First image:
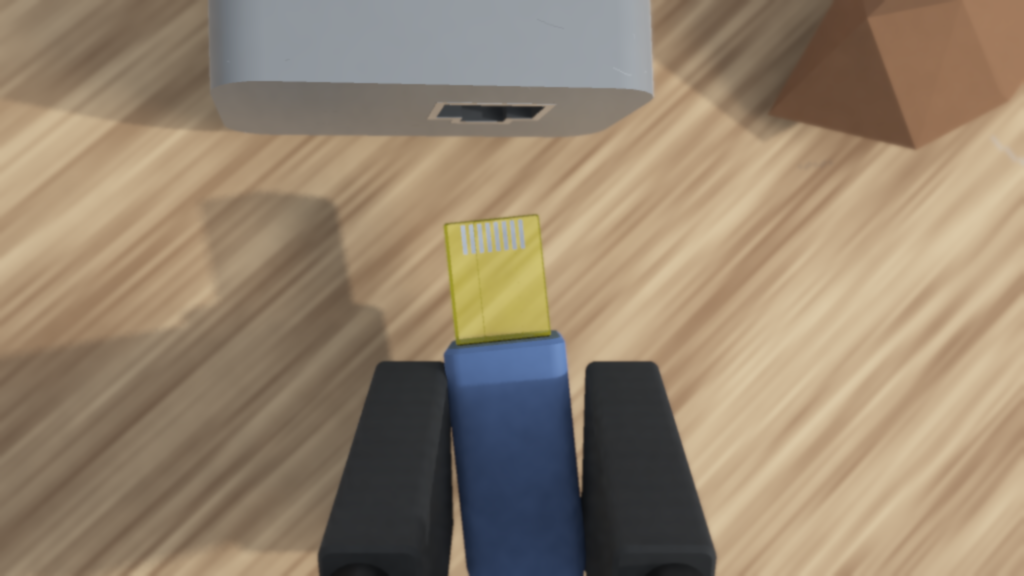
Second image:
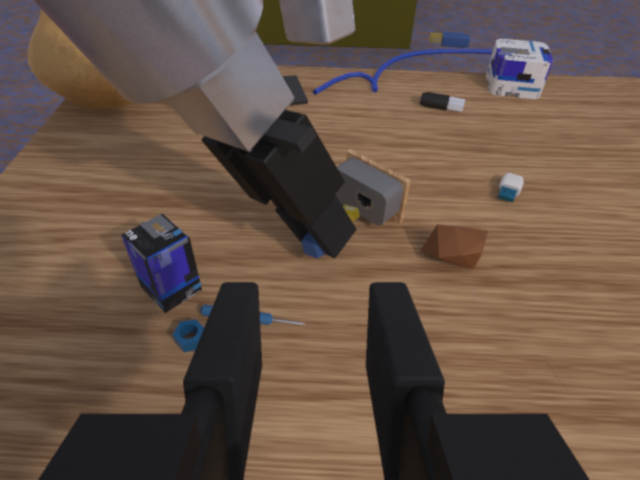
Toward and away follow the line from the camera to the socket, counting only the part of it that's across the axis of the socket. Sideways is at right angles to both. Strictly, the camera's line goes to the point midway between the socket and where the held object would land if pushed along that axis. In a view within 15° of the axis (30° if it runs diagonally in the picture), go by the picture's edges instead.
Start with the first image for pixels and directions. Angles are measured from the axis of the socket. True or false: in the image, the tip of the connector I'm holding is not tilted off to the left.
False
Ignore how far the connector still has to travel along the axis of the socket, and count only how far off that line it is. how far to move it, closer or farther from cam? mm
closer, 1.4 mm
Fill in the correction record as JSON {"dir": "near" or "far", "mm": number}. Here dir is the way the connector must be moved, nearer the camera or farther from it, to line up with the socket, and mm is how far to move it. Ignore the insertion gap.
{"dir": "near", "mm": 1.4}
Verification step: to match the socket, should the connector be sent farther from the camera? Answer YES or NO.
NO
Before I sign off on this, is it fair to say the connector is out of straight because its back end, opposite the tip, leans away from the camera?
Yes
